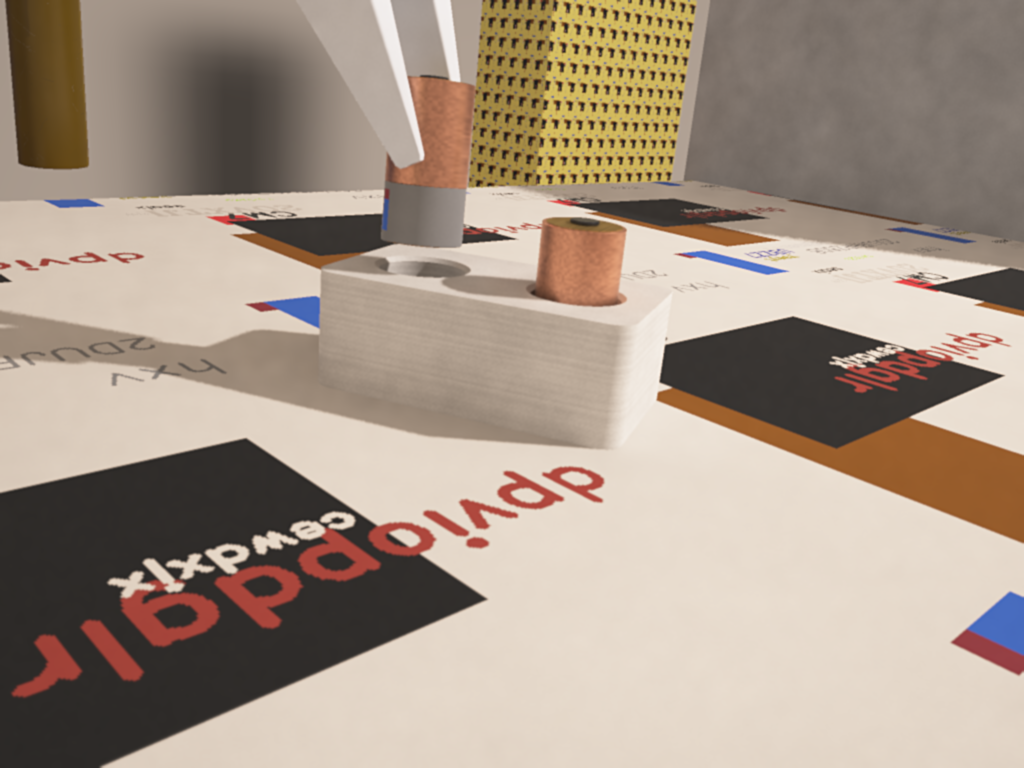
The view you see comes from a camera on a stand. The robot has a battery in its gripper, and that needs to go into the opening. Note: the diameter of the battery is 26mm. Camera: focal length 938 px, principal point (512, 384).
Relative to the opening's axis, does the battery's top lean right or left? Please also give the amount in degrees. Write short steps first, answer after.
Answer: Tip at (421, 243)
50 mm back along its center line: (434, 80)
If it were straight, that would be at (431, 80)
The difference has a component of 3.0 px right
At about 3.28 px/mm, that's 3.0 / 3.28 = 0.9 mm
Its top leans asin(0.9 / 50) = 1° that way, so its tip points left
Answer: Right, 1°
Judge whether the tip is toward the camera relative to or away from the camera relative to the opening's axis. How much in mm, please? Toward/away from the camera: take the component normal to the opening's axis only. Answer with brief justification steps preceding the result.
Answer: Tip at (421, 243), opening at (422, 266)
Gap along the axis ≈ 8.6 mm
Pushed straight in, it lands at (419, 269)
Its miss has a component of 3.2 px toward the camera
Scale that way ≈ 0.66 px/mm
Offset = 3.2 / 0.66 = 4.8 mm
Answer: Toward, 4.8 mm
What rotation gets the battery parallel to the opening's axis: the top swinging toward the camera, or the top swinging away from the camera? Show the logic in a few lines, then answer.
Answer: If it were straight, the battery would be seen about 79° from end-on
It's seen about 84° from end-on
Its top leans 84 - 79 = 5° away from the camera, so its tip points toward the camera
Answer: Toward
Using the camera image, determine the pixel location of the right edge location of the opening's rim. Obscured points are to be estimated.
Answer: (466, 269)
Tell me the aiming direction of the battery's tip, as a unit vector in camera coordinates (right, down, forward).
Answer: [-0.10, 0.97, 0.24]
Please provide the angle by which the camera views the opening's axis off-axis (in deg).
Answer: 78°
